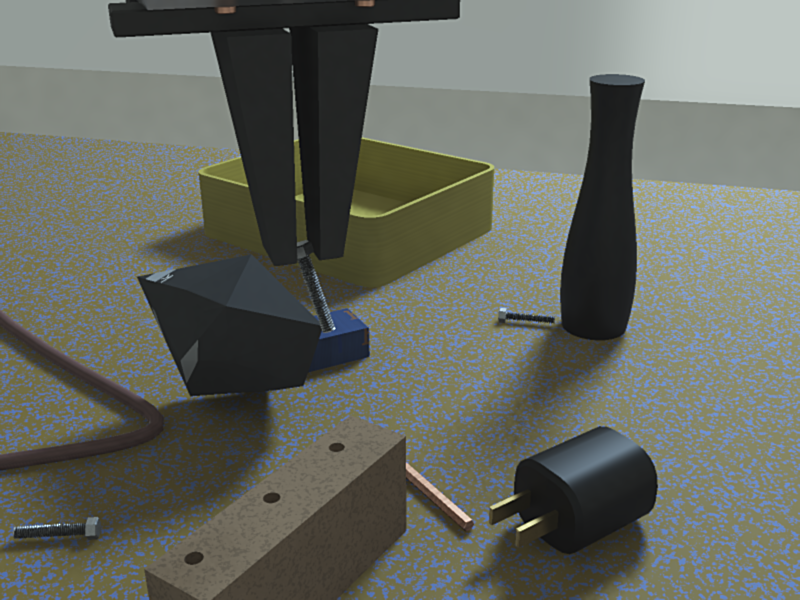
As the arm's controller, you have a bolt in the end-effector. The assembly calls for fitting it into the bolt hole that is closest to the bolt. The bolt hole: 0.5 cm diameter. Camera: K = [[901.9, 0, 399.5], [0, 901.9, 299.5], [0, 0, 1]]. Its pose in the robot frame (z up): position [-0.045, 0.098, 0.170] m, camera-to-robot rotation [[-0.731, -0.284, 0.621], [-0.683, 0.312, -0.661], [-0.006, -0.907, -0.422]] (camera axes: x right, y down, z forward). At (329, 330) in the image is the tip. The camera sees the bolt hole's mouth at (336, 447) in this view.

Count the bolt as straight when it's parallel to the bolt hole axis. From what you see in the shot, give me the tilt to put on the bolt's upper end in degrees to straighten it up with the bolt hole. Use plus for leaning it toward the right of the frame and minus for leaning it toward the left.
16°

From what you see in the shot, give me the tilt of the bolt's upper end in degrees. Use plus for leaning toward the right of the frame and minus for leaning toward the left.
-16°

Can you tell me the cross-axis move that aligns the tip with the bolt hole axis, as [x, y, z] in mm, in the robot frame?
[-0.7, -0.4, 0.0]

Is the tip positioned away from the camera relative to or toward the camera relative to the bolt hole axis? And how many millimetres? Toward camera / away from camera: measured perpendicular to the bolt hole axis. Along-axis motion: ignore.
0 mm
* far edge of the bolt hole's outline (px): (336, 442)

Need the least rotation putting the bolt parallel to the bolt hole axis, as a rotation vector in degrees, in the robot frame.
[6, -18, 0]

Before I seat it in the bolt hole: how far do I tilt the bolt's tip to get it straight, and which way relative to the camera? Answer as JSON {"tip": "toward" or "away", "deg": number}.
{"tip": "away", "deg": 10}

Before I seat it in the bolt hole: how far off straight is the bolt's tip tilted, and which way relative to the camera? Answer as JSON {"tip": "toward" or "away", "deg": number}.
{"tip": "toward", "deg": 10}

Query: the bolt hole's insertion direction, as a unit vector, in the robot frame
[0.00, 0.00, -1.00]
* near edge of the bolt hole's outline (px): (336, 451)
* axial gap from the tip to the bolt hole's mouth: 40 mm
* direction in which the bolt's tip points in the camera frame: [0.30, 0.92, 0.27]
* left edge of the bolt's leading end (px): (322, 332)

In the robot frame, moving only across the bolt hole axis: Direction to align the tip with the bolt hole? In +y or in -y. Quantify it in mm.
0 mm

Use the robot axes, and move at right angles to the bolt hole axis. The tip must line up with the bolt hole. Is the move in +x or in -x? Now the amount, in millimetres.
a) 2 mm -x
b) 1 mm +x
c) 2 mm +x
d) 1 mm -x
d
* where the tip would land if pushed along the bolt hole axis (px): (334, 447)
